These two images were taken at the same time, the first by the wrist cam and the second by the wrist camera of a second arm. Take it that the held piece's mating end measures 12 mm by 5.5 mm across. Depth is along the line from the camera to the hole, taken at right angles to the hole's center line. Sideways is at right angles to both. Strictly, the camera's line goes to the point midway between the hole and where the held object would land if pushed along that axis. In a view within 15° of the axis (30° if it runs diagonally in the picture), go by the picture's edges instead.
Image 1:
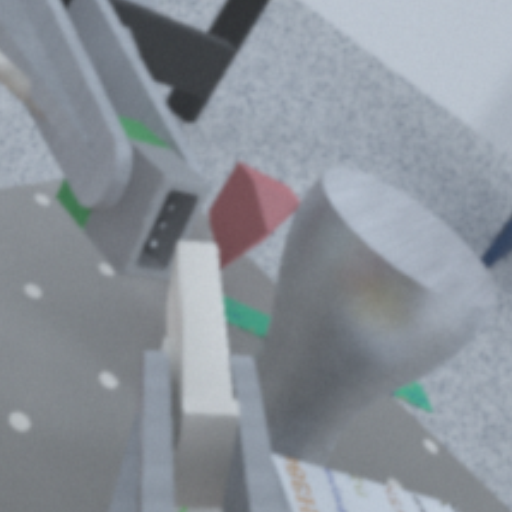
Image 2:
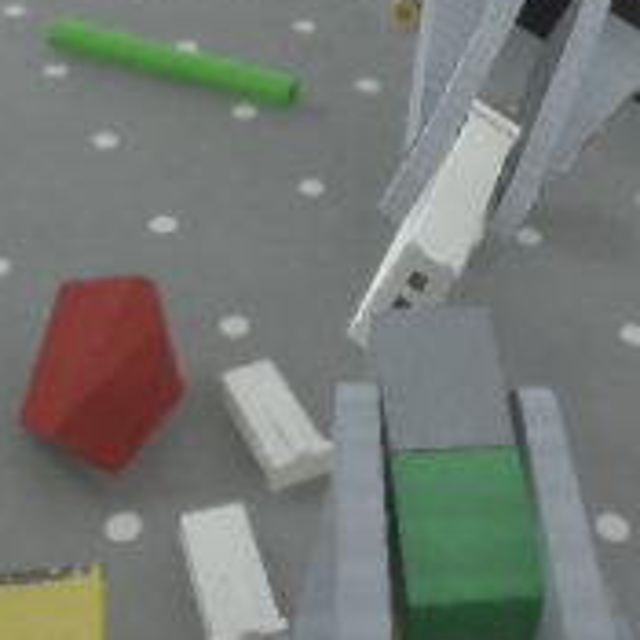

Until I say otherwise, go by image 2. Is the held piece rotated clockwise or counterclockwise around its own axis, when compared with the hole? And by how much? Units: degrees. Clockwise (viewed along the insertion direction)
22° counterclockwise
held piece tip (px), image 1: (191, 276)
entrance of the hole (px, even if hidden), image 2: (417, 371)
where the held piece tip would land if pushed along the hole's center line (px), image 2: (413, 389)
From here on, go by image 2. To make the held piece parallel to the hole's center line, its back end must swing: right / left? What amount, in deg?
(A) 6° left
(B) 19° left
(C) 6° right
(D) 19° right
B
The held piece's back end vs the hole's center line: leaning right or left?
right
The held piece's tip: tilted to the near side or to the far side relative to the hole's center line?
near side
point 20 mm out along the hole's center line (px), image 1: (243, 309)
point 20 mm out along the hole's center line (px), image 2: (391, 193)
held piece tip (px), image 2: (401, 306)
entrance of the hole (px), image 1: (167, 230)
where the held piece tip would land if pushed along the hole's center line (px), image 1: (161, 244)
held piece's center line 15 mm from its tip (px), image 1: (196, 359)
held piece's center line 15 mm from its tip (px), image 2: (439, 224)
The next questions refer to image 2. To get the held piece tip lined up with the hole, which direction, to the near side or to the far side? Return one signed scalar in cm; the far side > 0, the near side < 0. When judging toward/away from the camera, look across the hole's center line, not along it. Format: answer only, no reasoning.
-0.22
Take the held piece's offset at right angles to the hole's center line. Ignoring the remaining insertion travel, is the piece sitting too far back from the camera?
Yes.
